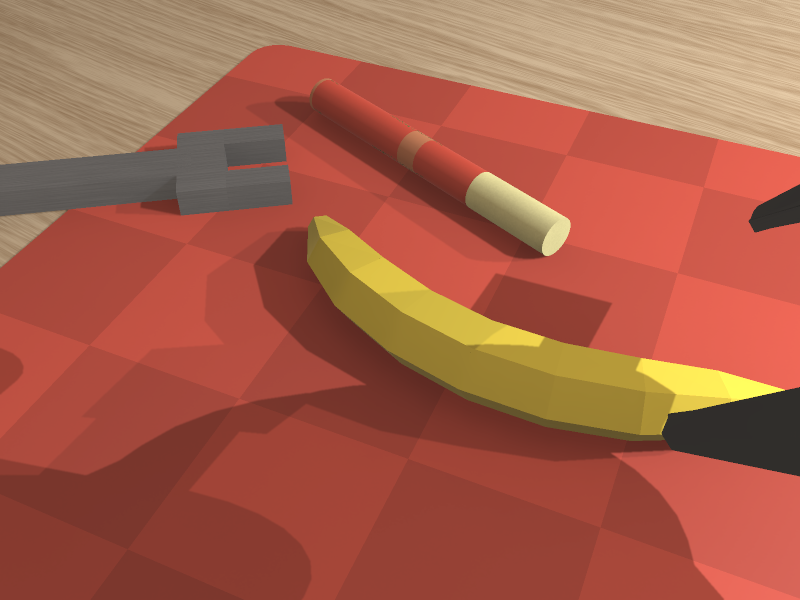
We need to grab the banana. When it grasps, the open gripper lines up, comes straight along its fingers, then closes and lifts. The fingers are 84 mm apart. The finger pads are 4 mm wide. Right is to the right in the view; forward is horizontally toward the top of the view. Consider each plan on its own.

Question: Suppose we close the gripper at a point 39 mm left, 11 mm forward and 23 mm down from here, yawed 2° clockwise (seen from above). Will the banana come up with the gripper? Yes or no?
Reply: No

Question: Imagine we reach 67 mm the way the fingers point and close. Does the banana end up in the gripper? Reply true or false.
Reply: true

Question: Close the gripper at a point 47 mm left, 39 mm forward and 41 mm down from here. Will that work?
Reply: Yes.

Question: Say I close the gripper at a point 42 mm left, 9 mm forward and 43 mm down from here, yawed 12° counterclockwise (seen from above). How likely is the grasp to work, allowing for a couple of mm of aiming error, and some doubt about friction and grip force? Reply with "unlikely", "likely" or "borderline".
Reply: likely

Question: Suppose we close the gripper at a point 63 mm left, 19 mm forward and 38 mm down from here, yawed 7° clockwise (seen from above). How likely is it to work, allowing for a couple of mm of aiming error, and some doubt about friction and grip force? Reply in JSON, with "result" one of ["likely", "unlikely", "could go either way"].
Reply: {"result": "could go either way"}

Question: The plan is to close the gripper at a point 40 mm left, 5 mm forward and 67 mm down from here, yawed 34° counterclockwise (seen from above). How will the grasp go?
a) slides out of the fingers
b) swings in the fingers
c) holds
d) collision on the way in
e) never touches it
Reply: d

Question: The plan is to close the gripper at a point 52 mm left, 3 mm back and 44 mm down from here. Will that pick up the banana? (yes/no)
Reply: yes

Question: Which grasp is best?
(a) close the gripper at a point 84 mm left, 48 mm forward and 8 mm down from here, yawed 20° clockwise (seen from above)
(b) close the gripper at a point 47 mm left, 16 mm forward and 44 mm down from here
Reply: (b)
